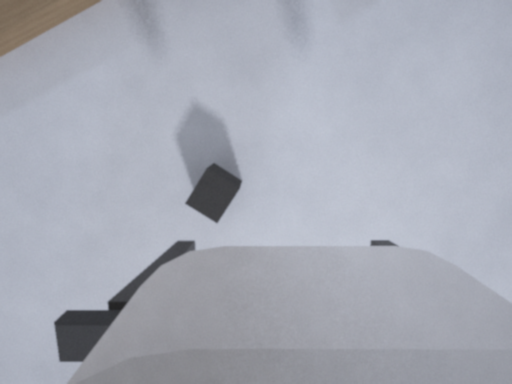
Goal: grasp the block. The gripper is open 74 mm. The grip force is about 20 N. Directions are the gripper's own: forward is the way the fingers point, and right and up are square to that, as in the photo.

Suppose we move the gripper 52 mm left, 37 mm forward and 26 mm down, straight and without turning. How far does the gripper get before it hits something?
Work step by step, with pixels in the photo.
Path of the gripper's tip: (282, 245) to (184, 267)
Height above the table: 72 mm to 35 mm
Nothing is in the way.
Answer: All the way

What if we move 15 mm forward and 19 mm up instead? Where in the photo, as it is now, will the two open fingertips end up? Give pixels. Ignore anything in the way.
(200, 194) and (361, 194)

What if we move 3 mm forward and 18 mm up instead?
(195, 203) and (370, 203)
